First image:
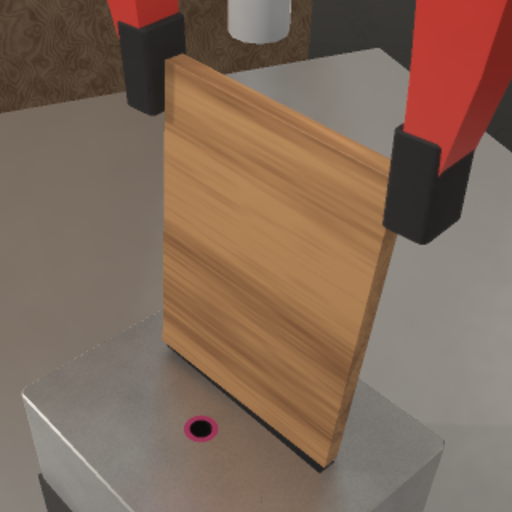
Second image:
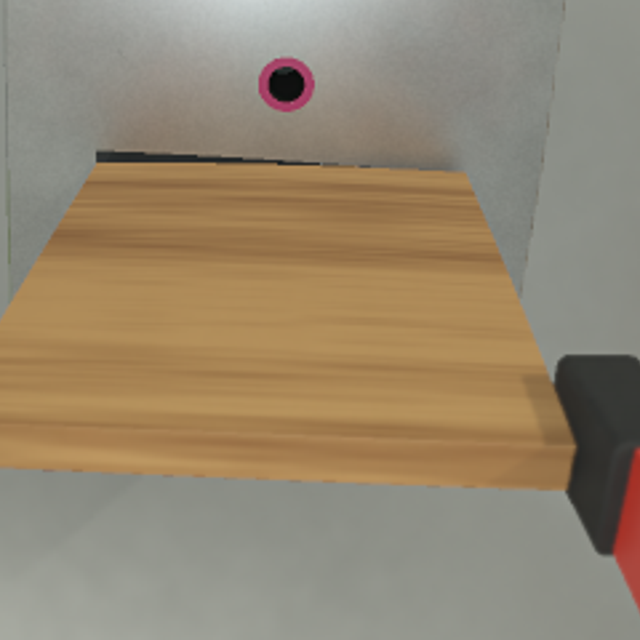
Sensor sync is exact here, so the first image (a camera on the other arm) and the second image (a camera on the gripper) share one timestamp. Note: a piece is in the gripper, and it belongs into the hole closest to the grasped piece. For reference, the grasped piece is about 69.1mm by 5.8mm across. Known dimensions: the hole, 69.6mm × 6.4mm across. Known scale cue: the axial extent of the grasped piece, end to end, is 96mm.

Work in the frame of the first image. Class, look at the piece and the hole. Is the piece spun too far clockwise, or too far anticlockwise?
anticlockwise
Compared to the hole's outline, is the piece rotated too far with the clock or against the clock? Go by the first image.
against
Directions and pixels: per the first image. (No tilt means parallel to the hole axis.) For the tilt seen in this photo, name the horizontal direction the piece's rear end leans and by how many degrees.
Right, 3°
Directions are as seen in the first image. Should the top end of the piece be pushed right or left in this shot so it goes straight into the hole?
Left.
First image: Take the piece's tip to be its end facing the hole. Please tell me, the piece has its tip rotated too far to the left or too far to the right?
Too far to the left.
